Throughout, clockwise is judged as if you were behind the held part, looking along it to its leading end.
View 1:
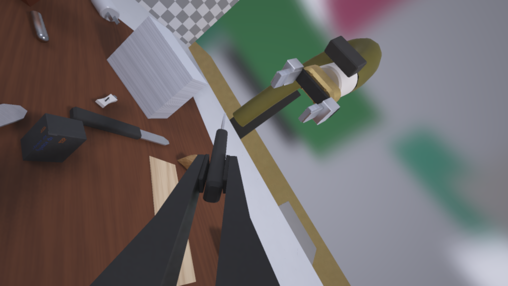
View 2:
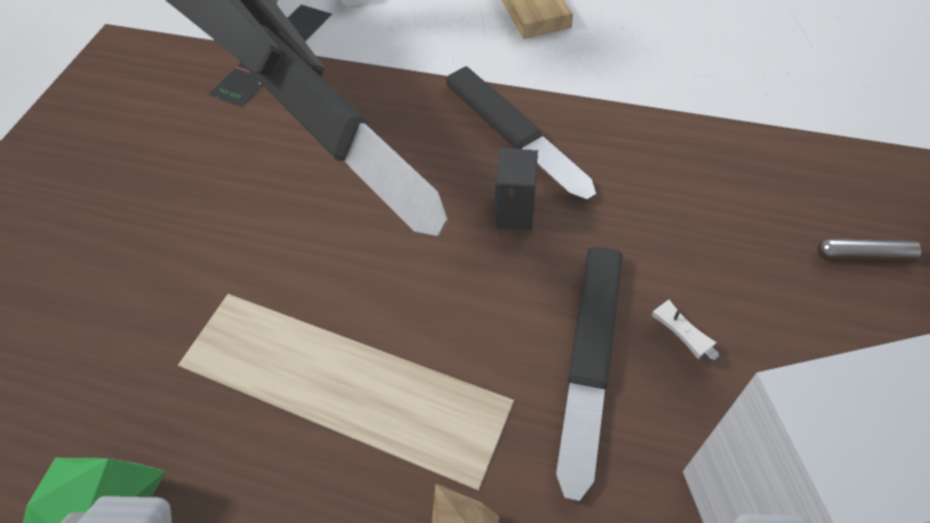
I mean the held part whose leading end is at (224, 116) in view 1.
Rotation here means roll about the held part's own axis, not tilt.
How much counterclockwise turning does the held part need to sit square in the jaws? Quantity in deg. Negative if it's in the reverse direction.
11

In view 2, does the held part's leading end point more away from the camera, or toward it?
Toward
